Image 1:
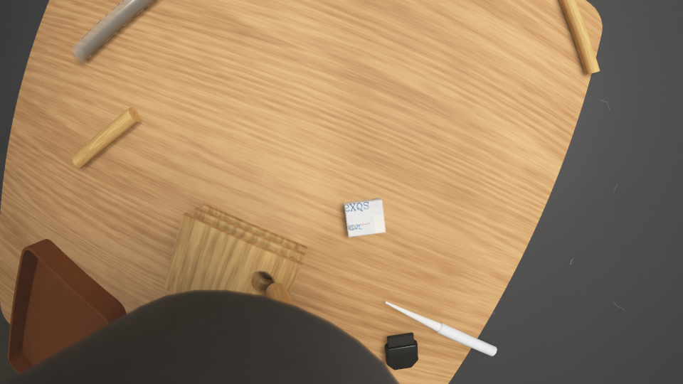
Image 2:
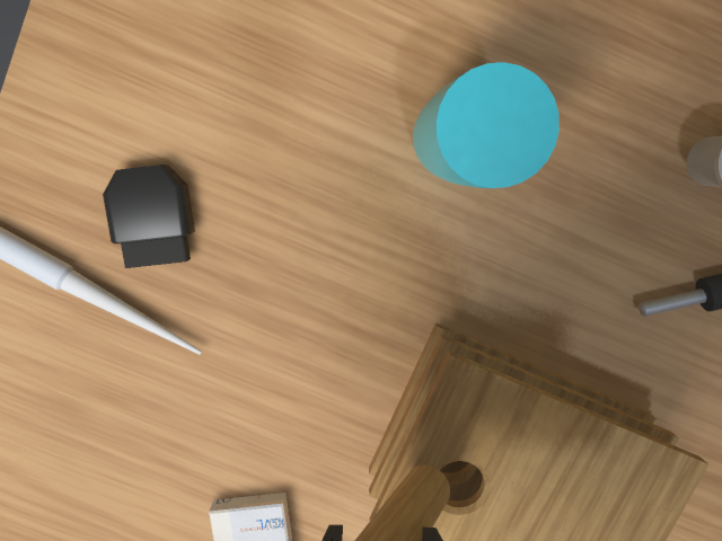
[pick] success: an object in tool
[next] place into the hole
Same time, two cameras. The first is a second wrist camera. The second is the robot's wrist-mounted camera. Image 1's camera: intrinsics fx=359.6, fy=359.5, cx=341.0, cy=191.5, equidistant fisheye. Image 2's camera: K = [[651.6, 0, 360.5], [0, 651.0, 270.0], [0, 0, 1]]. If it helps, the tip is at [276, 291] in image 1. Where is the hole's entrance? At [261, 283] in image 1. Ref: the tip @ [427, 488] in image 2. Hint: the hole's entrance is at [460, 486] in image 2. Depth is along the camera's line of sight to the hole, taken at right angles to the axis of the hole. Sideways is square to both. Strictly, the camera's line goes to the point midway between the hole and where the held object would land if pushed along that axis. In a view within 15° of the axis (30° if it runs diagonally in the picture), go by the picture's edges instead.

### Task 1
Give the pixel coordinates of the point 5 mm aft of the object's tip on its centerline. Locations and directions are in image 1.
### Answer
[278, 296]

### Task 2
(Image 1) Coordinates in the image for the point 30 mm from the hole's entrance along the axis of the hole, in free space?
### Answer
[248, 308]

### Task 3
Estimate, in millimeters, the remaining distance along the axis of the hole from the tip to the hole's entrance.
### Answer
5 mm

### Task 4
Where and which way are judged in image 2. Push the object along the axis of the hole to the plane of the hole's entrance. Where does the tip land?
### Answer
[425, 477]

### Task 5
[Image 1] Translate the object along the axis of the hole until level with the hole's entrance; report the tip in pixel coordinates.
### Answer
[278, 287]

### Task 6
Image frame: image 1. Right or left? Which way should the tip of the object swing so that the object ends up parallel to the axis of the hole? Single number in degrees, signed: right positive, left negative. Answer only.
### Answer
21

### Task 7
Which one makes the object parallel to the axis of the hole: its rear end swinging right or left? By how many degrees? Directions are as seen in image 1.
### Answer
21° left
